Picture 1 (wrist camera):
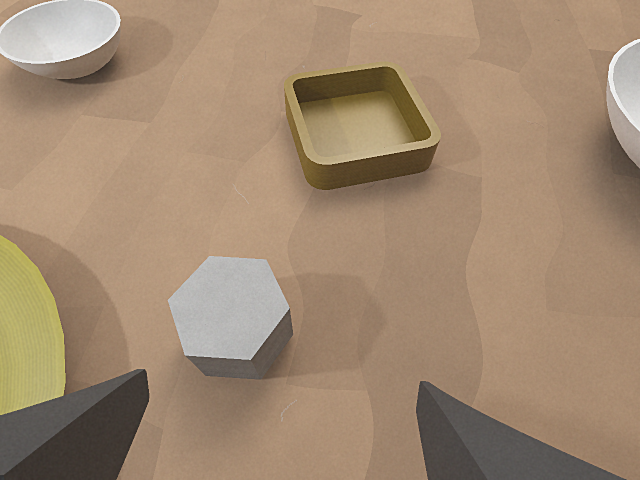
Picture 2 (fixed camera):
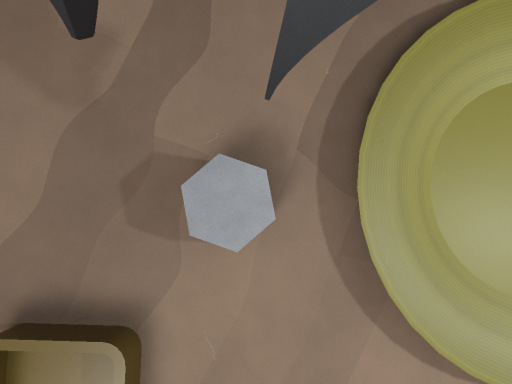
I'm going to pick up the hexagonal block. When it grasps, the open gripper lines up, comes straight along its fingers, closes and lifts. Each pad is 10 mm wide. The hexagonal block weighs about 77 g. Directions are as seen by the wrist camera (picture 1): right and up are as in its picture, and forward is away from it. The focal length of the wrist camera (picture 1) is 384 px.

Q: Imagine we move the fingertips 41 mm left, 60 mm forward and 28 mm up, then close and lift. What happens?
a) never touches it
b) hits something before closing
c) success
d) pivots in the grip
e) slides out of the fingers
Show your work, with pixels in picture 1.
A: Open fingertips: [116, 271] and [292, 278]
Their height above the table: 54 mm
Way in: clear.
Between the pads: nothing. They close 15 mm to the side of it.
Answer: a

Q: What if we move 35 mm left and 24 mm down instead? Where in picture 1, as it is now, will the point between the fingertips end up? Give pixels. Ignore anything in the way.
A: [163, 472]

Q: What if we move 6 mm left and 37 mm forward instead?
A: [275, 352]

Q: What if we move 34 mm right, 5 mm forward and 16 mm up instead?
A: [396, 330]

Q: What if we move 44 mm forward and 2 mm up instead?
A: [293, 343]

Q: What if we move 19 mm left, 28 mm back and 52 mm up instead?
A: [182, 204]

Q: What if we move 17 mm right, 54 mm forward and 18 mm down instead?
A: [334, 382]

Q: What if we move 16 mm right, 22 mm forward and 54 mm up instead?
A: [335, 210]
